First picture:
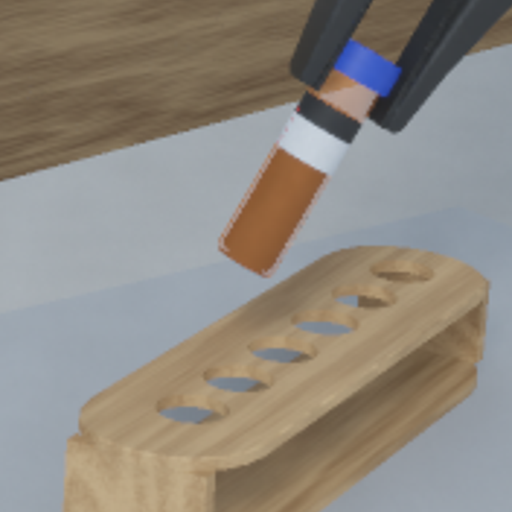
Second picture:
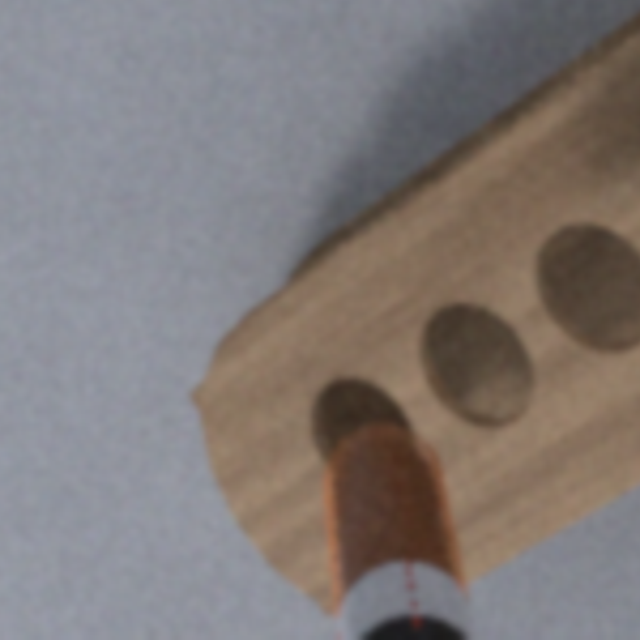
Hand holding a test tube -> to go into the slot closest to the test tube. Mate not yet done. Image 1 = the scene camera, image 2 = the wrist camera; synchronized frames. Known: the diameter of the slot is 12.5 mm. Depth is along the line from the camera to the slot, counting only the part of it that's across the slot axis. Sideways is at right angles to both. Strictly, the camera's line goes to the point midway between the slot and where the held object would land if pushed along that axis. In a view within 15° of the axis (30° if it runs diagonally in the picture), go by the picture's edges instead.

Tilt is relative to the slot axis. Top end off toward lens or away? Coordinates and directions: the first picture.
away

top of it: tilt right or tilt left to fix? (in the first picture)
left

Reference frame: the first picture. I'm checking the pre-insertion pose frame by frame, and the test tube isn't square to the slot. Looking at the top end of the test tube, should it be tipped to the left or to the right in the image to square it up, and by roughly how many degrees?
To the left, about 26.5°

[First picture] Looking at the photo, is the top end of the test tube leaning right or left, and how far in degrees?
Right, 26.5°

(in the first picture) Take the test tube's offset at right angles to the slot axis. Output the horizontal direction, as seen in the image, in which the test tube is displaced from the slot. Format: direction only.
left
